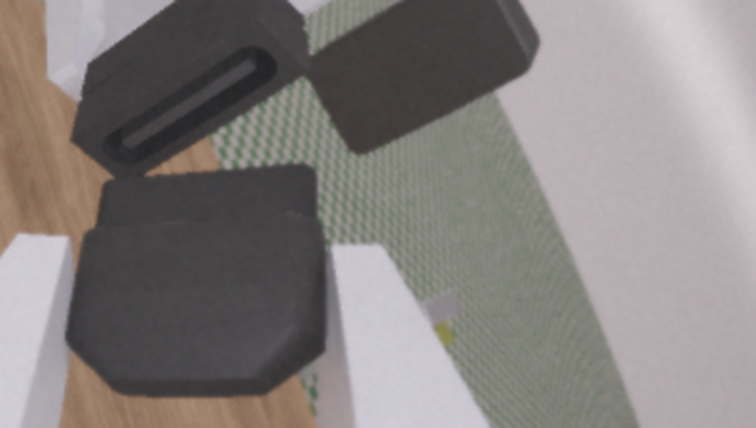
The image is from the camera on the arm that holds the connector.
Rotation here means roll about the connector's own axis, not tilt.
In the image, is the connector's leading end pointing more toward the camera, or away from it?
away
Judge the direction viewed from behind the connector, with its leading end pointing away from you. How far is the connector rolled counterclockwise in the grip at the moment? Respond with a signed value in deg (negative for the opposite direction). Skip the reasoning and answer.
15
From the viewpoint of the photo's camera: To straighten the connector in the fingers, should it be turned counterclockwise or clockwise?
clockwise
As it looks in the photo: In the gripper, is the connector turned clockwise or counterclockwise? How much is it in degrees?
15° counterclockwise
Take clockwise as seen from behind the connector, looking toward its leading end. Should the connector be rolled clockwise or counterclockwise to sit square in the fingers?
clockwise
